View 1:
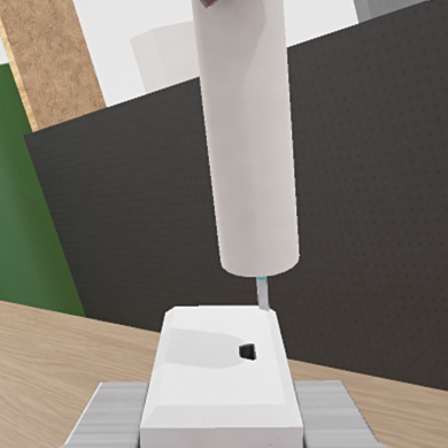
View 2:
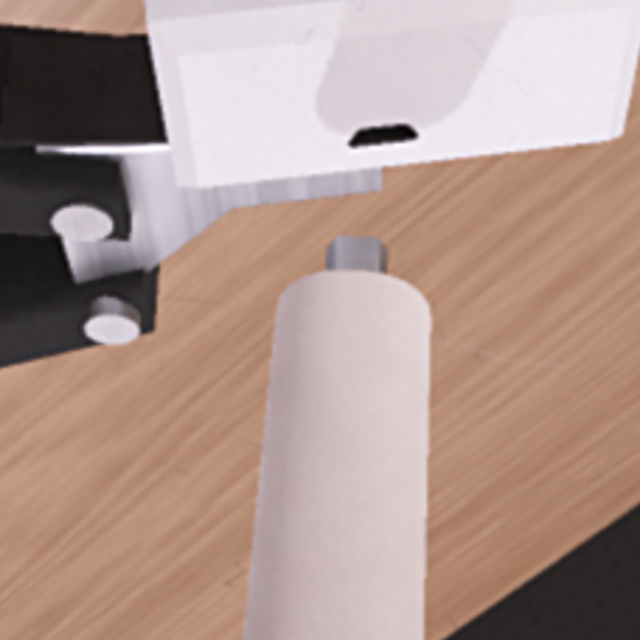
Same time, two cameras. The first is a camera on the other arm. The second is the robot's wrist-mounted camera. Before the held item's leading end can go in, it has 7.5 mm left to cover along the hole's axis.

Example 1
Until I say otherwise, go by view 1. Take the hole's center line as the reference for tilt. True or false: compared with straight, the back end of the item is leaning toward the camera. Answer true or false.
true
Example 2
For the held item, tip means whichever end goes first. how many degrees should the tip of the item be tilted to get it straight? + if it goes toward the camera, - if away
+10.6°
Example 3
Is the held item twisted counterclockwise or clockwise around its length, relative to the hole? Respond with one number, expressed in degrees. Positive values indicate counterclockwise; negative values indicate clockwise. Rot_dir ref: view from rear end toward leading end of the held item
-2.6
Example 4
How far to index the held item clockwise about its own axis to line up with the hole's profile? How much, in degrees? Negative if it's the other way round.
-2.6
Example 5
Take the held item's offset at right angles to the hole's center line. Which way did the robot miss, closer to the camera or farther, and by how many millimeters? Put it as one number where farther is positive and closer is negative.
-3 mm
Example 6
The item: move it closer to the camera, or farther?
Farther
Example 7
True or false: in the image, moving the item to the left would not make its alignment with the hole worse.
True
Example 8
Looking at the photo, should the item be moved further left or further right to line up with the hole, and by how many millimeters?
Further left, 2 mm
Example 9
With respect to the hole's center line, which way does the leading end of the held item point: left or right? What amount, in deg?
Right, 4.9 degrees
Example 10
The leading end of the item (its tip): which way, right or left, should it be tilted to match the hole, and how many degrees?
Left, 4.9°
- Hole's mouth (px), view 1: (247, 351)
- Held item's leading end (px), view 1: (263, 302)
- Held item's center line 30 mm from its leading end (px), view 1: (241, 43)
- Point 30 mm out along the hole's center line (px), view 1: (247, 108)
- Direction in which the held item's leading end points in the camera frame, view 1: [0.10, 0.92, 0.39]
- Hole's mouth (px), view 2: (383, 135)
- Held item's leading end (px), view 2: (357, 242)
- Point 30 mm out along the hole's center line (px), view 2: (456, 530)
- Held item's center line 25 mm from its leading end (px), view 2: (337, 573)
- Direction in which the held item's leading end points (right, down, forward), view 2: [0.06, -0.78, 0.62]
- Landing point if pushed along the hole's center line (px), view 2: (343, 156)
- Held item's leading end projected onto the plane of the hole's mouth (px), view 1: (263, 361)
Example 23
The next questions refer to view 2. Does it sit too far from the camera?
Yes.
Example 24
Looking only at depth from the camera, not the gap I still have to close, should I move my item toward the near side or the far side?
Toward the near side.
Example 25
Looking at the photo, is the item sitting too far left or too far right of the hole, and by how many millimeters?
Too far left, 3 mm
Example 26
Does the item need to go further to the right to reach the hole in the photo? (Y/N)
Y
